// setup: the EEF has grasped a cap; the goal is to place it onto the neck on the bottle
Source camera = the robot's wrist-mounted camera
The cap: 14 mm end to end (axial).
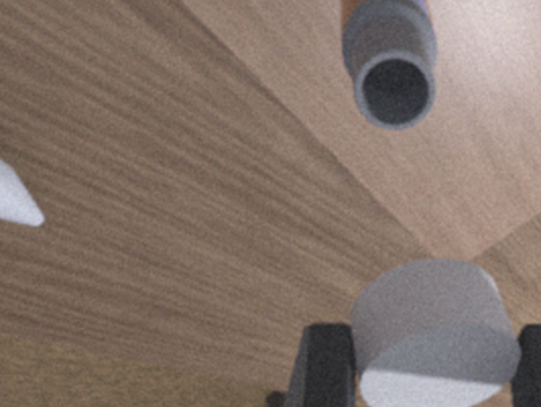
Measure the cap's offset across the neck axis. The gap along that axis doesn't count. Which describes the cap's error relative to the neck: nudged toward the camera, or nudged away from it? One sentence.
It's nudged toward the camera.

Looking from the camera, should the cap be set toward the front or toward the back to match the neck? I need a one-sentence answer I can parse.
It should be set toward the back.

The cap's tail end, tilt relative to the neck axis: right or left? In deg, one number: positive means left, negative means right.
-6

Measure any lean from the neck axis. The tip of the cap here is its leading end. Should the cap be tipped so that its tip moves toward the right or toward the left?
Its tip should move toward the right.

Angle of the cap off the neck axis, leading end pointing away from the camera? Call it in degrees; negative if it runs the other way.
1

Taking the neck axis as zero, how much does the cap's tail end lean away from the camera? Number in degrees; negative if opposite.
-1

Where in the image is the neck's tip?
(395, 93)

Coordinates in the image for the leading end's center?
(425, 311)

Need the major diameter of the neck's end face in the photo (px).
80 px

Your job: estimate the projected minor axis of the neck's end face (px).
78 px

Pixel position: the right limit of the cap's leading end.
(496, 296)

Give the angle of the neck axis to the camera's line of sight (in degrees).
29°

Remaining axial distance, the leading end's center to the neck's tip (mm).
73 mm

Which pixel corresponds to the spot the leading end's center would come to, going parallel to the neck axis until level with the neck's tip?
(395, 86)
